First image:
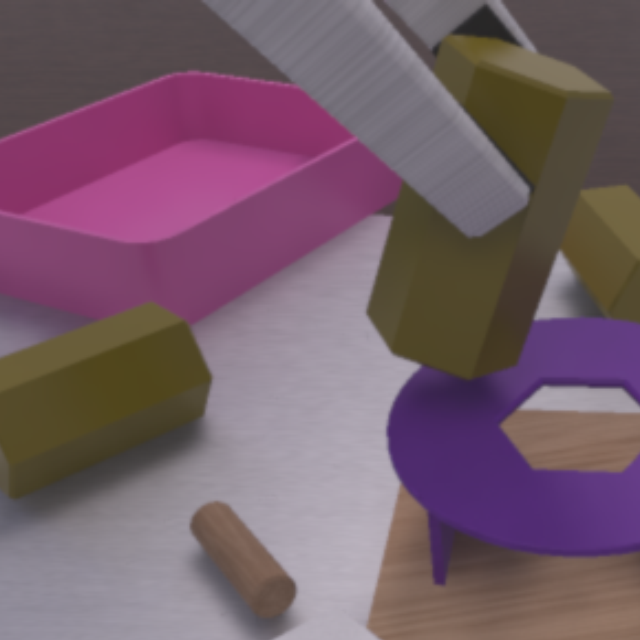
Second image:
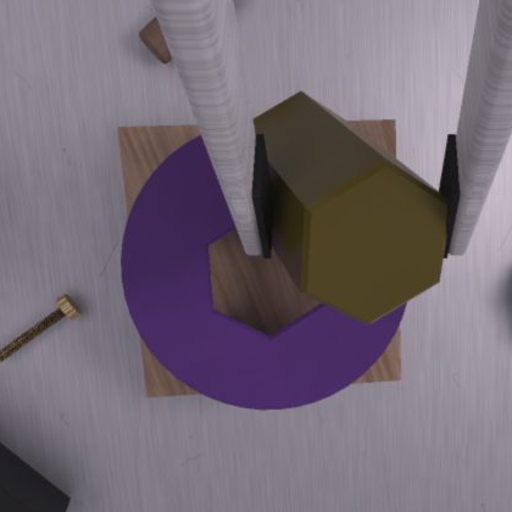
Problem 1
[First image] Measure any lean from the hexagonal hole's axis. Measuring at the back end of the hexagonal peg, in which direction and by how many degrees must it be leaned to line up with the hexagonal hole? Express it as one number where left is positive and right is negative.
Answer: +20°

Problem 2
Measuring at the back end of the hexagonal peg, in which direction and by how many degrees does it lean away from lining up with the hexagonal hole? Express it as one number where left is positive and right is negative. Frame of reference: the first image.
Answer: -20°

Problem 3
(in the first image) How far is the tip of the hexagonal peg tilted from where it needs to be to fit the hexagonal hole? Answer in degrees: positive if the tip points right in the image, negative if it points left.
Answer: -20°

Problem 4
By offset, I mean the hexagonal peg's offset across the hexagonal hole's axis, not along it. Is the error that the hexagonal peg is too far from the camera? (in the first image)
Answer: Yes

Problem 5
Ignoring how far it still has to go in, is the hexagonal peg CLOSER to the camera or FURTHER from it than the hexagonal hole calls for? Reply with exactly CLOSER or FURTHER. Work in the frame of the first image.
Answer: FURTHER

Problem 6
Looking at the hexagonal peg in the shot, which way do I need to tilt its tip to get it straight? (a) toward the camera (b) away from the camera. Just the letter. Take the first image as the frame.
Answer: b

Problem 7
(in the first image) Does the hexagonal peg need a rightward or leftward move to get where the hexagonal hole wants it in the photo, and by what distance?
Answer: Rightward, 35 mm

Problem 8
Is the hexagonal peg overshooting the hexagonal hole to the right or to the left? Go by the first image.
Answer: left

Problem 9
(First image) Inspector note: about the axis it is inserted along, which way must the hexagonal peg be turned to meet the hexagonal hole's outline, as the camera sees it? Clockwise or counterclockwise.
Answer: counterclockwise
